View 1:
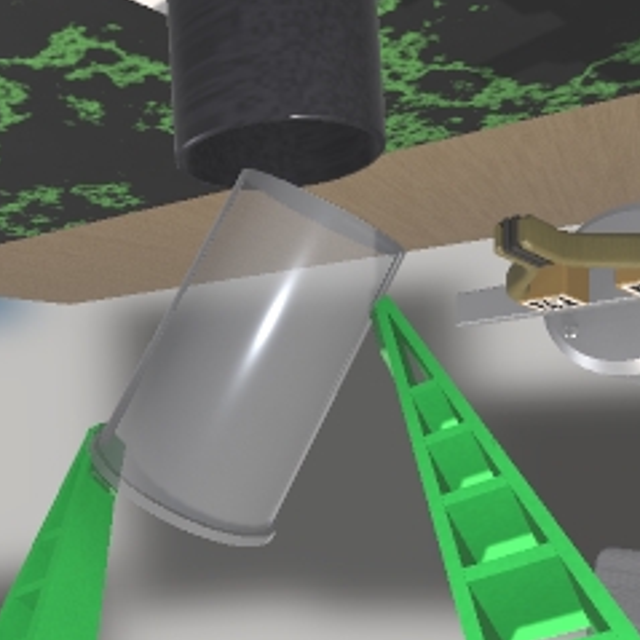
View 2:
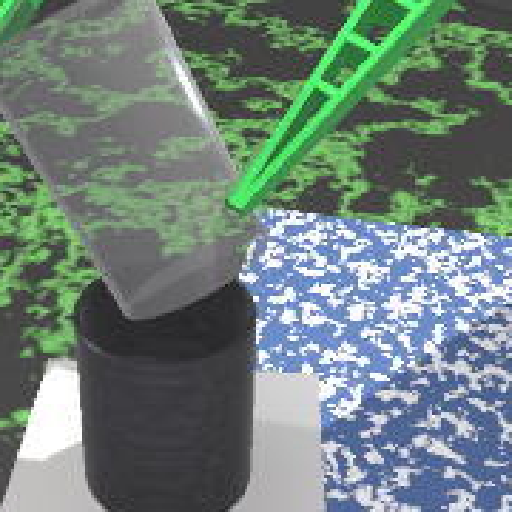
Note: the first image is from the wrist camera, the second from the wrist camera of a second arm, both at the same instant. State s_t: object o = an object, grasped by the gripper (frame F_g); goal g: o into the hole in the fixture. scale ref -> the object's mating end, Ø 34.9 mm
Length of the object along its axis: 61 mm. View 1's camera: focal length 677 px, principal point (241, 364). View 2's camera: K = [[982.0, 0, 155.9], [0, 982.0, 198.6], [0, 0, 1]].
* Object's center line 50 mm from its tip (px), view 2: (83, 66)
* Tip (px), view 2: (196, 275)
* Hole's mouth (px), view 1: (280, 159)
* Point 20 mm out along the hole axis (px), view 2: (163, 231)

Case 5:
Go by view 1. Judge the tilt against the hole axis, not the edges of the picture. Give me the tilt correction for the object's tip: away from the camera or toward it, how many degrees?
Away from the camera, 8°

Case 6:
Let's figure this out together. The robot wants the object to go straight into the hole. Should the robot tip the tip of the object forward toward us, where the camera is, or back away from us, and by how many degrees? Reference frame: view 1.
Back away from us, 8 degrees.
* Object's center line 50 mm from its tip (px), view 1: (207, 437)
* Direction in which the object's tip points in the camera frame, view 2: [0.47, 0.87, 0.17]
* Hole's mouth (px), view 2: (164, 308)

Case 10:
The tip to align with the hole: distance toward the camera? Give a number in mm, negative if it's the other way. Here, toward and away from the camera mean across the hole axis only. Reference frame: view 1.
-2

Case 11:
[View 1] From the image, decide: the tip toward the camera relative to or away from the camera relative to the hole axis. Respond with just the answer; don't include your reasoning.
Toward
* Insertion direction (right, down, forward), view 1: [-0.06, -1.00, 0.04]

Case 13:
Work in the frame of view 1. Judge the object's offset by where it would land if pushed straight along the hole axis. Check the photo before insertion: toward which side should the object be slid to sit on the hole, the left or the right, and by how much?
The left, 8 mm

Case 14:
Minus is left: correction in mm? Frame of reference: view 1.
-8 mm
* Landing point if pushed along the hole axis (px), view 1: (320, 152)

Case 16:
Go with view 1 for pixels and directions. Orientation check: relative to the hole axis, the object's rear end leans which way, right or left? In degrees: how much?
Left, 31°

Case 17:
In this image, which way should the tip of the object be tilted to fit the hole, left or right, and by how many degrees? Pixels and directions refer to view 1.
Left, 31 degrees
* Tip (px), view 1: (324, 212)
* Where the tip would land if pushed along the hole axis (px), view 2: (196, 319)
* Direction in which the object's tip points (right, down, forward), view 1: [0.45, -0.88, -0.14]

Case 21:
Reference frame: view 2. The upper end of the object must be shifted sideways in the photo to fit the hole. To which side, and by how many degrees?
Right, 27°

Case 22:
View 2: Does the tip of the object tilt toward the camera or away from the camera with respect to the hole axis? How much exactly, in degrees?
Toward, 18°

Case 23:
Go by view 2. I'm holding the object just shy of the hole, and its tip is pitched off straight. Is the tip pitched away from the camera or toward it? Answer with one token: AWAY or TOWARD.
TOWARD
